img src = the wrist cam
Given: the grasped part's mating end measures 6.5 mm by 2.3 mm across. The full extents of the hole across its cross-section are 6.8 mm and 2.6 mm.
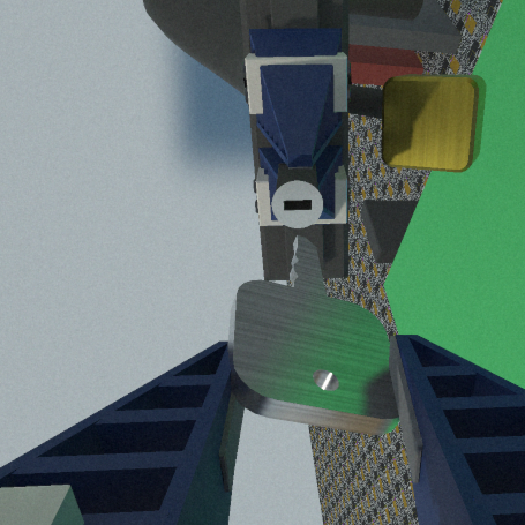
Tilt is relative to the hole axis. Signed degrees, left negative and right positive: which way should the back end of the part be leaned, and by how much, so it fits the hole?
-4.1°
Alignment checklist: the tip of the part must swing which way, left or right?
right
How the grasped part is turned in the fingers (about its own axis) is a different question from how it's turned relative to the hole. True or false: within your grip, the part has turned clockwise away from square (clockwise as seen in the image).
True
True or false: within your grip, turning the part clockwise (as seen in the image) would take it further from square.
True
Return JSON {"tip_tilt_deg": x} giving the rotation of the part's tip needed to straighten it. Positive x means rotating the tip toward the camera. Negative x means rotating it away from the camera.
{"tip_tilt_deg": -3.3}
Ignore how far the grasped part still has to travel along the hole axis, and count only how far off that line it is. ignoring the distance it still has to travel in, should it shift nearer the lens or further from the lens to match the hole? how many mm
nearer the lens, 2.0 mm
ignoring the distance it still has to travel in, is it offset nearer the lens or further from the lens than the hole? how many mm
further from the lens, 2.0 mm
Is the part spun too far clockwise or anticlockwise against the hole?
clockwise
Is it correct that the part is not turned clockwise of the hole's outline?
No
